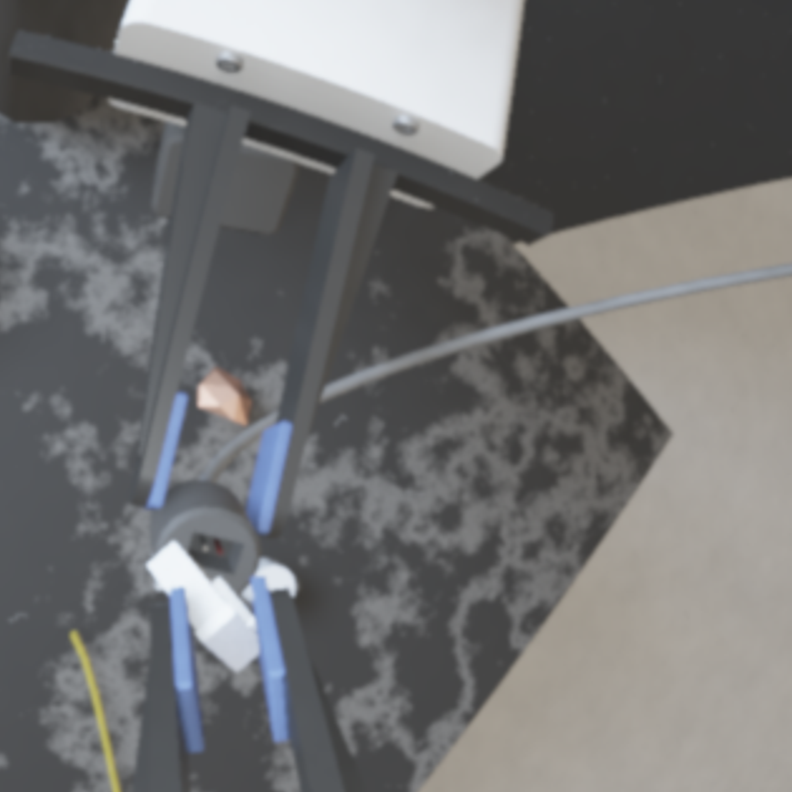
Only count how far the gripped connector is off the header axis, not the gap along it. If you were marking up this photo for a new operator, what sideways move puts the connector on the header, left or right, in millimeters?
Right, 6 mm
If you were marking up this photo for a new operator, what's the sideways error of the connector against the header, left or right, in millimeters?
Left, 6 mm
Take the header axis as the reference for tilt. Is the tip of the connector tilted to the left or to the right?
The tip is tilted to the left.
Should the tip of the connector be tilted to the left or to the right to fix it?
The tip should be tilted to the right.
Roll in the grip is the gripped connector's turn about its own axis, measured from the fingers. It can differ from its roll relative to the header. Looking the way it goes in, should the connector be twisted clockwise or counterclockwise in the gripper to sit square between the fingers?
It should be twisted clockwise in the gripper.
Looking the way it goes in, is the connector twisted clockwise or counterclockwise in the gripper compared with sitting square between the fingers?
It's twisted counterclockwise in the gripper.
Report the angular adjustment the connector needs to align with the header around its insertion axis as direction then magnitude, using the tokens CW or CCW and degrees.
CCW 35.5
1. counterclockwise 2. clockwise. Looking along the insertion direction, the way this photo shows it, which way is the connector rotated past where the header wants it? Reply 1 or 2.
2
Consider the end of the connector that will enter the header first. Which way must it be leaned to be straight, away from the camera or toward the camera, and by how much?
Away from the camera, 21.0°
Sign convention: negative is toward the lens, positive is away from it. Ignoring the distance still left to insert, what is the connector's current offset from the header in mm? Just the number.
-6
